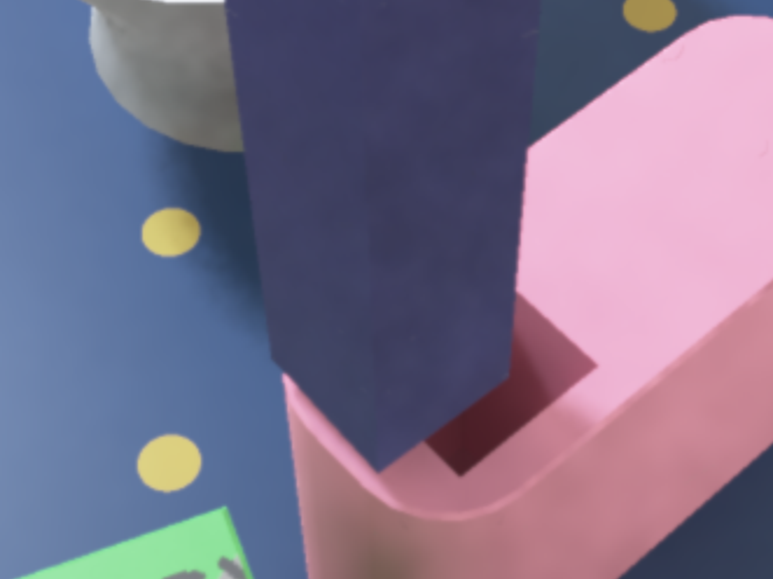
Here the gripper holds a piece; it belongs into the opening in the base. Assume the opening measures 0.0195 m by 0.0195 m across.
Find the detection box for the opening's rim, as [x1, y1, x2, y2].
[333, 249, 599, 478]
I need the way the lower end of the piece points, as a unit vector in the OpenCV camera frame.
[-0.01, 0.54, 0.84]
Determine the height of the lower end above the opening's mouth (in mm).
3.1
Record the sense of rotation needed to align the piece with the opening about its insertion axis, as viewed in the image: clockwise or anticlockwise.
anticlockwise
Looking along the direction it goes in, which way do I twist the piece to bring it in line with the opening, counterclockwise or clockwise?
Twist it 2° counterclockwise.
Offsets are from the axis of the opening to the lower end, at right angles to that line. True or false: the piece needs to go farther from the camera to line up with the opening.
True
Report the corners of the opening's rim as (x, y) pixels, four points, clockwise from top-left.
(333, 352), (471, 249), (599, 365), (460, 478)
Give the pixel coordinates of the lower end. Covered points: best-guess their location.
(389, 368)
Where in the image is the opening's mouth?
(466, 359)
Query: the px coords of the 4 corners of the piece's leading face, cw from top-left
(271, 358), (401, 268), (509, 377), (377, 474)
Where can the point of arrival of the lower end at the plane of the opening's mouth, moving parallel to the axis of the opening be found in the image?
(390, 383)
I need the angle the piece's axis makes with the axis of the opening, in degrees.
0
